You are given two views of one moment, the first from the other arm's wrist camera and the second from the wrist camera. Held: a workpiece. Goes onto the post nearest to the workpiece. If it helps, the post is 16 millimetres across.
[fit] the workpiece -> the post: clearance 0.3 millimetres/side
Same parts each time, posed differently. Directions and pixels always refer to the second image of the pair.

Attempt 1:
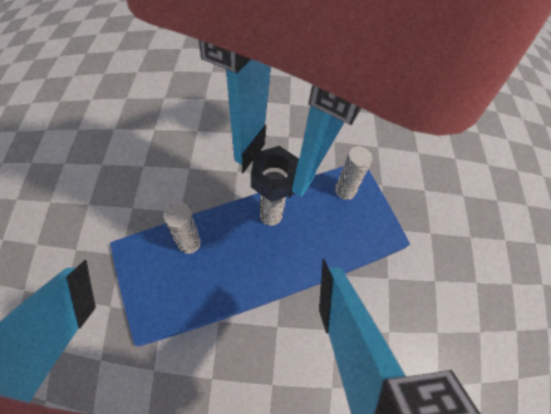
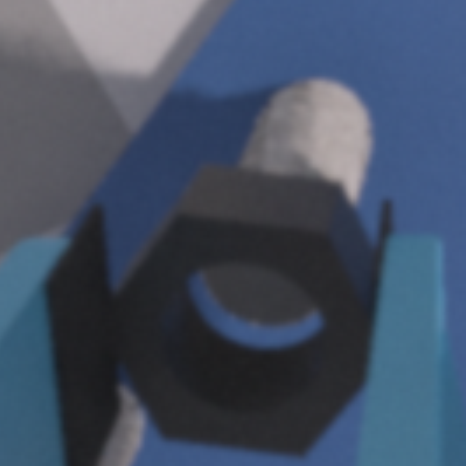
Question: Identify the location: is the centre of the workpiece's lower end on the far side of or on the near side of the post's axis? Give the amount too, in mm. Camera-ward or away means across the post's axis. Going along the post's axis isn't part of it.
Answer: 0.1 mm to the far side
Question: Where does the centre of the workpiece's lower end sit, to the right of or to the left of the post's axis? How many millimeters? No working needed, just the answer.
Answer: 0.0 mm
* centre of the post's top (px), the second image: (267, 267)
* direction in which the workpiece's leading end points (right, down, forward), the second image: [0.05, -0.30, 0.95]

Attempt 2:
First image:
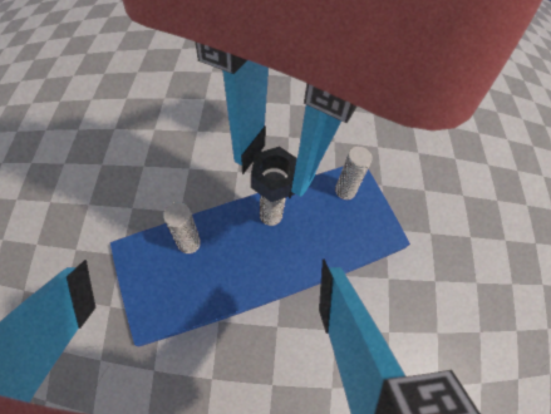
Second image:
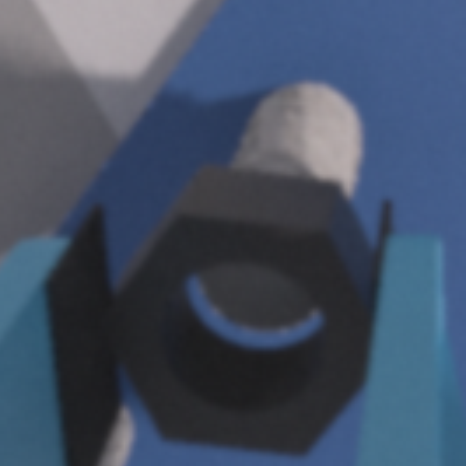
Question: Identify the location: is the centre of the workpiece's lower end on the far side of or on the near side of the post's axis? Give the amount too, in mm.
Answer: 0.0 mm
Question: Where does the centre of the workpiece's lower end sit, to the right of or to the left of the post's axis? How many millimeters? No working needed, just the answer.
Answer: 0.0 mm
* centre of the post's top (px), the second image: (263, 272)
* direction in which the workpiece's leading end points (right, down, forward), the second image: [0.02, -0.30, 0.95]

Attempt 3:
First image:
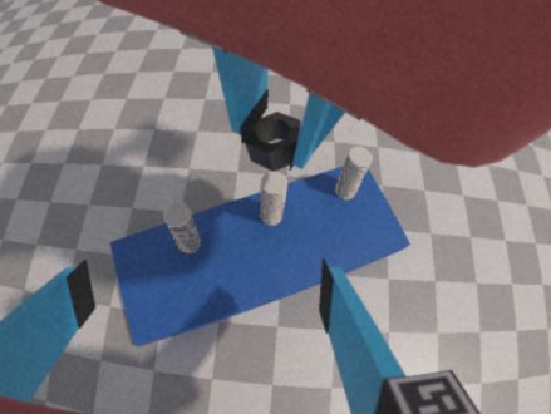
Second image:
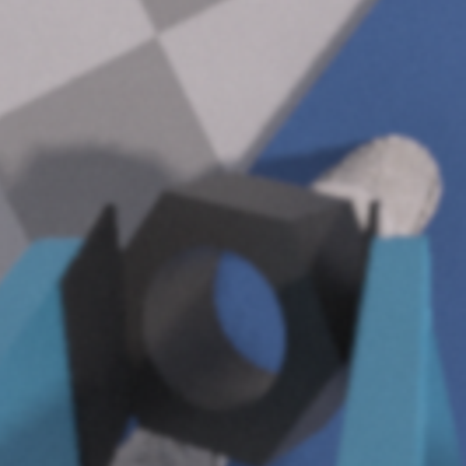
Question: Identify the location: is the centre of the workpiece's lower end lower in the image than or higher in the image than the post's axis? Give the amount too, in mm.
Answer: 0.3 mm higher
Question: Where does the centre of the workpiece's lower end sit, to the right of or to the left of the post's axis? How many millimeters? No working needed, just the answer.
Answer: 0.0 mm
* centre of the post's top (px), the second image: (337, 242)
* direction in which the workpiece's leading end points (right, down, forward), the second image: [0.40, -0.08, 0.91]

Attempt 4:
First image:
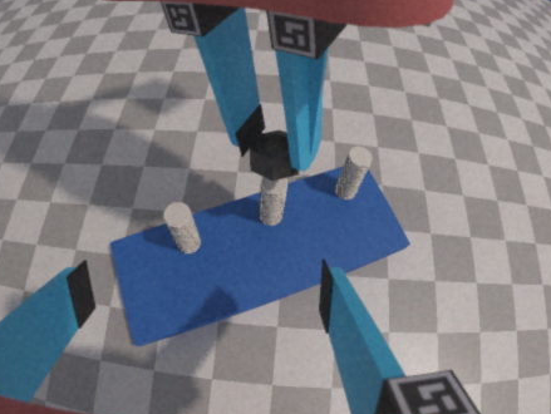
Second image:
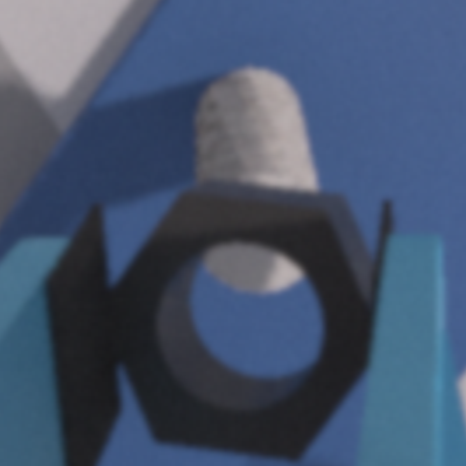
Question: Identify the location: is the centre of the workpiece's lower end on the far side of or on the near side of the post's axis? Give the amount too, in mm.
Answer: 0.0 mm
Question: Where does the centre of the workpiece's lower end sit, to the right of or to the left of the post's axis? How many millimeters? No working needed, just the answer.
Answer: 0.0 mm
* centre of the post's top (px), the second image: (259, 236)
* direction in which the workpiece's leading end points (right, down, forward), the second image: [0.08, -0.02, 1.00]
